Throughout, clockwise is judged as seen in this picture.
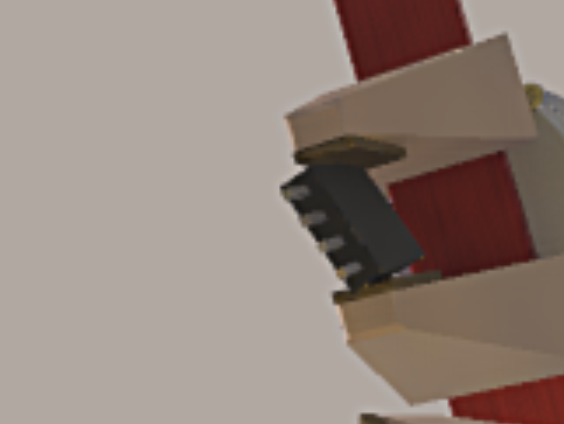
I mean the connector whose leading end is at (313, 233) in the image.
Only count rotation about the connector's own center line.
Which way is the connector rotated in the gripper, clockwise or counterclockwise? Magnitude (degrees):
18.3° counterclockwise
